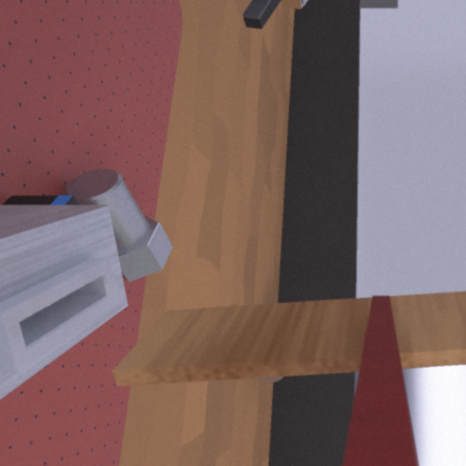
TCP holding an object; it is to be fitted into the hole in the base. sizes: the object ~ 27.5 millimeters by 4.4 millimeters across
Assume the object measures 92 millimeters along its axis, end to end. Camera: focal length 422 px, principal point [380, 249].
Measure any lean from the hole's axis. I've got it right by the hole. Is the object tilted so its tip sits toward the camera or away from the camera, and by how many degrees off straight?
Tip away from the camera, 2.0°
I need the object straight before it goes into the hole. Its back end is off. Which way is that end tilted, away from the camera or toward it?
Toward the camera.
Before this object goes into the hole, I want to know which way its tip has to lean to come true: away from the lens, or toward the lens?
Toward the lens
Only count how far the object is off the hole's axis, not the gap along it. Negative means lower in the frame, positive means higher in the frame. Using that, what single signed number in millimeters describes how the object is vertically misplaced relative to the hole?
-10 mm
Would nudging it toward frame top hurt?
No
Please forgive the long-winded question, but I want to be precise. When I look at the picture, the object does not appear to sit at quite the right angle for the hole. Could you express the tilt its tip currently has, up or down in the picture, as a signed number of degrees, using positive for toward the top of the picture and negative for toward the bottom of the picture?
-3.6°
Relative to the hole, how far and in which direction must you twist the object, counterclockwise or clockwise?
Twist it 4.7° clockwise.
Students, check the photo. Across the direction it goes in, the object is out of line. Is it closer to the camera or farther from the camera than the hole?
Farther
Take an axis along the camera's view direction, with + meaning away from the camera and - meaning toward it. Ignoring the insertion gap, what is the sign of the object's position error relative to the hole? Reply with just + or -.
+
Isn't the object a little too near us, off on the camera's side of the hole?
No
